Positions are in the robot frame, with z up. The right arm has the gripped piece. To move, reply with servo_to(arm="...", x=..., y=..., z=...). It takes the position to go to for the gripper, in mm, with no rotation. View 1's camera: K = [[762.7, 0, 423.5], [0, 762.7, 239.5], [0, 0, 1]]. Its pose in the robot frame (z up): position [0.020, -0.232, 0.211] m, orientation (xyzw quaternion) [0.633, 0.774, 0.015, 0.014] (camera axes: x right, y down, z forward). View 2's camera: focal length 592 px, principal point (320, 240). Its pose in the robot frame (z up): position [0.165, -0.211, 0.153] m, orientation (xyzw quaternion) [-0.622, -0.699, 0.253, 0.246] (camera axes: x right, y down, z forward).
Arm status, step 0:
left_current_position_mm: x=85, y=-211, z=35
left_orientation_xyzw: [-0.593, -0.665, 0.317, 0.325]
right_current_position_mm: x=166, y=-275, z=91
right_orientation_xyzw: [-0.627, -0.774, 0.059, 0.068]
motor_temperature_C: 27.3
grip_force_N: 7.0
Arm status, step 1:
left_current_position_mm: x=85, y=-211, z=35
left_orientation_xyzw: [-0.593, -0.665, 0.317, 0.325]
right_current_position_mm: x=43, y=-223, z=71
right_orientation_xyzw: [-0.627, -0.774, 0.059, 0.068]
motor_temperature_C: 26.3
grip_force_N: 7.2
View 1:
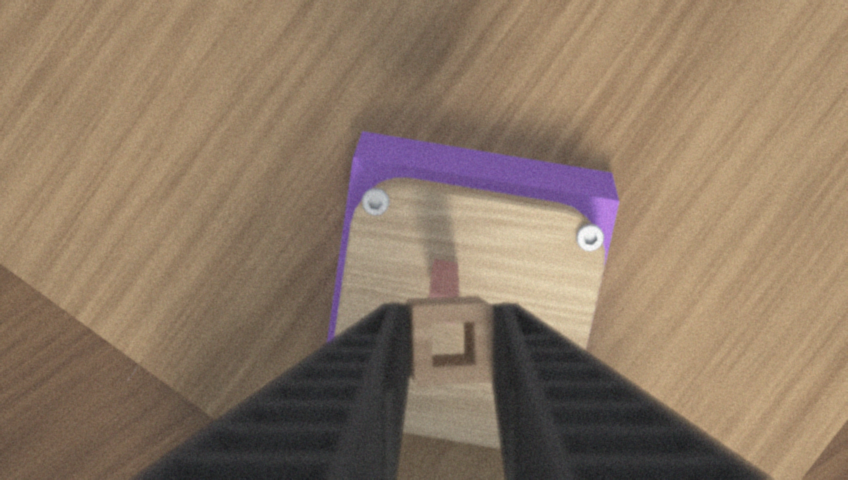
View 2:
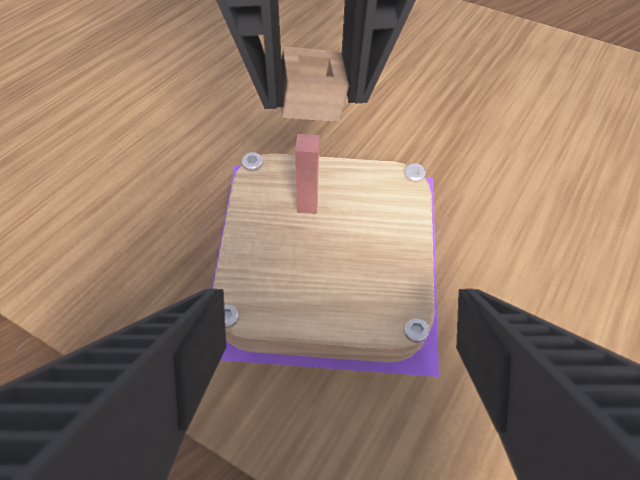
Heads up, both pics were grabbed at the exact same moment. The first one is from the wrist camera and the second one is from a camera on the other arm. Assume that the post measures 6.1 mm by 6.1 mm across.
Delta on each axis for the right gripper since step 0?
x=-123, y=52, z=-20
